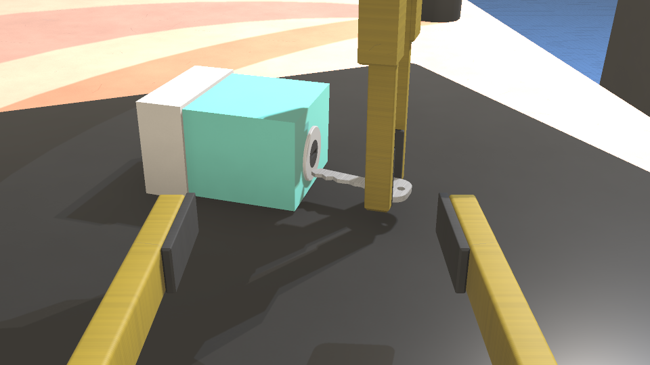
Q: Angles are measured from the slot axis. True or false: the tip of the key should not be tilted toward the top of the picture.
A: True

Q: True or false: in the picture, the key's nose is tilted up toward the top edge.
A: True

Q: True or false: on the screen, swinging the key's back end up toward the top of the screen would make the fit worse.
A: False

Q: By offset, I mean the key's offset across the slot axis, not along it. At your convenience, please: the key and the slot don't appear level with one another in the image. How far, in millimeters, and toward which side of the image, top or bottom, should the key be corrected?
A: Toward the top, 9.6 mm

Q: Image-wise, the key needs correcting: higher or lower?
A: Higher

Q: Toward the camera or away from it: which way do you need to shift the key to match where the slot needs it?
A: Away

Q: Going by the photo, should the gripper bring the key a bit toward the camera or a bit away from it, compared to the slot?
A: A bit away from the camera, 3.9 mm.

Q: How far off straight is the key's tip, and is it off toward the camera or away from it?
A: 7°, away from the camera

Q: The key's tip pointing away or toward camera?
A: away

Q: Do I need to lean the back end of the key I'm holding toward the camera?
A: No.
